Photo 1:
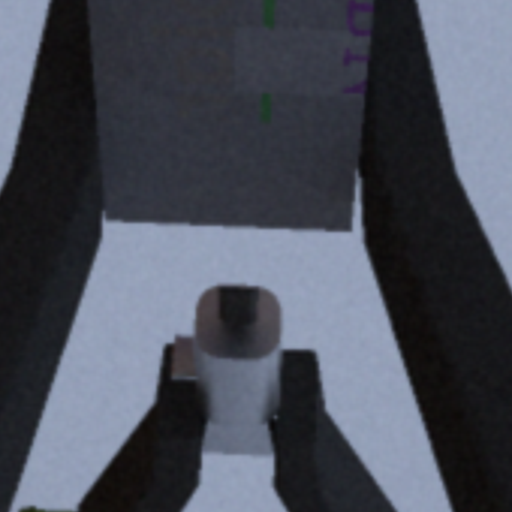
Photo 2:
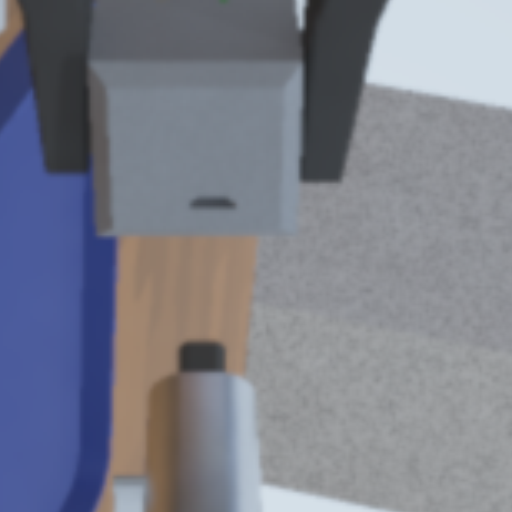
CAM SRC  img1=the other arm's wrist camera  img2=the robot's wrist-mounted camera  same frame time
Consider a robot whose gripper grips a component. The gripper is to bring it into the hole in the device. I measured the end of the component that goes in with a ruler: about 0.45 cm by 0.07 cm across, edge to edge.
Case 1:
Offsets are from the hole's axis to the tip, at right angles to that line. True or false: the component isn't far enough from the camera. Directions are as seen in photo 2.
True
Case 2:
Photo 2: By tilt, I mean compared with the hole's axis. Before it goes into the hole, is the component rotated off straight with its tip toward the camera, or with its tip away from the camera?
It's rotated with its tip toward the camera.
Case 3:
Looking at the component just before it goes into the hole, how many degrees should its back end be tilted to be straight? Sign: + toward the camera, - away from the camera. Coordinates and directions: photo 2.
+10°
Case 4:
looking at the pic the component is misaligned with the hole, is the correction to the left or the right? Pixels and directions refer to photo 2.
to the right
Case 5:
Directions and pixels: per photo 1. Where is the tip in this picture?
x=238, y=289
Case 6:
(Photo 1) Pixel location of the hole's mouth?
x=251, y=113
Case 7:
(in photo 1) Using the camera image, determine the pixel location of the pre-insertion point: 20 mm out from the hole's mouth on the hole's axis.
x=249, y=236
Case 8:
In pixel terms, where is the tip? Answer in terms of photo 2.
x=201, y=343
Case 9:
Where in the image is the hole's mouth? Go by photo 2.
x=211, y=203
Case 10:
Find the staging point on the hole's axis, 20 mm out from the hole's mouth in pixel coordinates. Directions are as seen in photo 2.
x=212, y=301
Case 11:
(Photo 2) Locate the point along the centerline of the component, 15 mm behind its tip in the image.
x=202, y=457
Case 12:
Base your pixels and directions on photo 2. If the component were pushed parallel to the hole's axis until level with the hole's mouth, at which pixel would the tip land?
x=201, y=196
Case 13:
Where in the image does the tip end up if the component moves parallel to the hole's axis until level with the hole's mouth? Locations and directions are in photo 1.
x=240, y=119
